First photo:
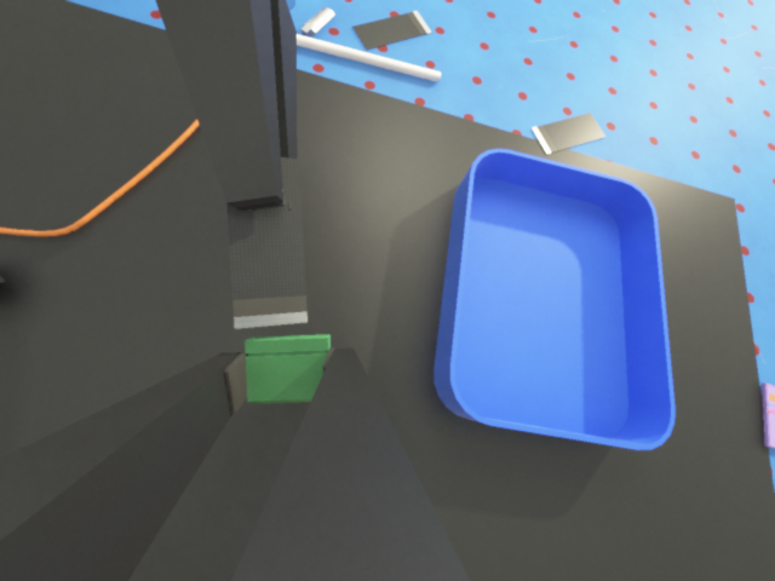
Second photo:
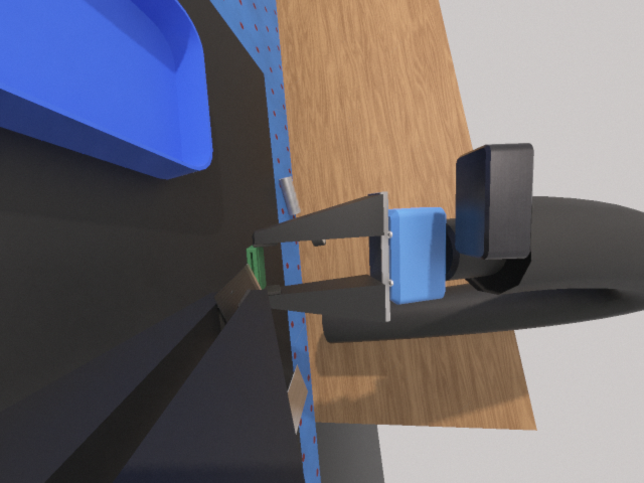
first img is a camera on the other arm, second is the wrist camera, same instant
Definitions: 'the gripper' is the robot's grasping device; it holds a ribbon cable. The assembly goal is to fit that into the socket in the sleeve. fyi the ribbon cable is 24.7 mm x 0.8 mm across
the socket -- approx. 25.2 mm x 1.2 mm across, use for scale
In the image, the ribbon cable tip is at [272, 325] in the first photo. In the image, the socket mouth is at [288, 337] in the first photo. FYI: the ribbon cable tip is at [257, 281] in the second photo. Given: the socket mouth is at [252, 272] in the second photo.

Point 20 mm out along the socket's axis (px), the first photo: [286, 283]
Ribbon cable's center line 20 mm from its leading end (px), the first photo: [269, 269]
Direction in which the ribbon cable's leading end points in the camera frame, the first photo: [0.04, 1.00, 0.06]
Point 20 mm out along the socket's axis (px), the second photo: [244, 281]
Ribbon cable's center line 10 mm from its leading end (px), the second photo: [253, 286]
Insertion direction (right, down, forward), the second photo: [-0.02, -0.13, 0.99]
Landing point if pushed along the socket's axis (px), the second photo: [258, 279]
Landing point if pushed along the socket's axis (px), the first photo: [273, 339]

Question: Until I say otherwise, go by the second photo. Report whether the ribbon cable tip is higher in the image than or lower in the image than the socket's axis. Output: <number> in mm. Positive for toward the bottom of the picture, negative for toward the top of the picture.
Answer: 4.4

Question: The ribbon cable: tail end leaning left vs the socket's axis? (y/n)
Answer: No

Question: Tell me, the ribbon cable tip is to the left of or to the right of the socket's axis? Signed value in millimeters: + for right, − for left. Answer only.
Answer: 3.6

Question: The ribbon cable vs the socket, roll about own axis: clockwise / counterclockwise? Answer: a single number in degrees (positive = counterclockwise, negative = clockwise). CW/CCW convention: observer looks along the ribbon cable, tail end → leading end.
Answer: 22

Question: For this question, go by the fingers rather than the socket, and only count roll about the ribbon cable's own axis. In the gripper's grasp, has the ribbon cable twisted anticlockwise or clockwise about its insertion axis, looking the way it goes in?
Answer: Anticlockwise

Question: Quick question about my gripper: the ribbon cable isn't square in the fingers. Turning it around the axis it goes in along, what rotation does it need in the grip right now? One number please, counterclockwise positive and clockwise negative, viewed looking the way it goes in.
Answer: -22°
